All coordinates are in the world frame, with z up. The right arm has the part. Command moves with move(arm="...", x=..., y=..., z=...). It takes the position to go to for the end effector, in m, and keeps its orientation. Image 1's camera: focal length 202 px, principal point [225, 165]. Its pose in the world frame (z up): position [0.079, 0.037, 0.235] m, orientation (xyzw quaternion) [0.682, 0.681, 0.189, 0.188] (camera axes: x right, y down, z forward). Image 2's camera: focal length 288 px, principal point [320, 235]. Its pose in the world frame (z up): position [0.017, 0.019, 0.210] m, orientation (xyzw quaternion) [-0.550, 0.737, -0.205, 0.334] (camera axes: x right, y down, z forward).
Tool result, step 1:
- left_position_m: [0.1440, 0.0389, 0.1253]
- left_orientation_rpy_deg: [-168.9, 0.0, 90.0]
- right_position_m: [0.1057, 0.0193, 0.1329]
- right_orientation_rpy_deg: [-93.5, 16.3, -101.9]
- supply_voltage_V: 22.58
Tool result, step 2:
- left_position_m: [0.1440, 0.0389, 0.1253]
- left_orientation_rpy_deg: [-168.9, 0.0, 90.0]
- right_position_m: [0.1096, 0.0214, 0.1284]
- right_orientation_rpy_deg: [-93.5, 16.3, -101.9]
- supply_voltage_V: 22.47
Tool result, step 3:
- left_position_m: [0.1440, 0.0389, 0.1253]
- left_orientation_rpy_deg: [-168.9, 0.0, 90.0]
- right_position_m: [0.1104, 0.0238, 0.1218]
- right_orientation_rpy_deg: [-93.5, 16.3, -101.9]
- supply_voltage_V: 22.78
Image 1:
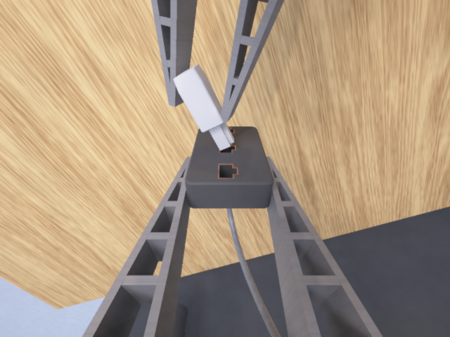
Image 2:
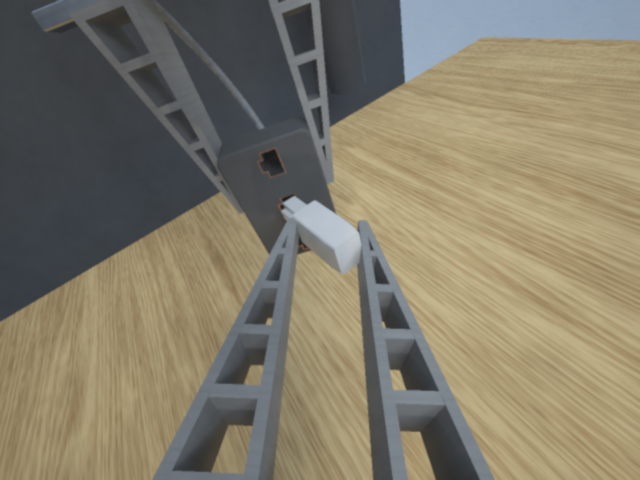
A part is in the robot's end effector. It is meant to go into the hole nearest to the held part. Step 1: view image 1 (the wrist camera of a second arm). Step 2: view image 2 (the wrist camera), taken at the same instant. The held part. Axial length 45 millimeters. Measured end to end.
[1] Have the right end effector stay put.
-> move(arm="right", x=0.1104, y=0.0238, z=0.1218)
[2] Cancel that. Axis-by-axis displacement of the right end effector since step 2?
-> [0.0008, 0.0024, -0.0066]
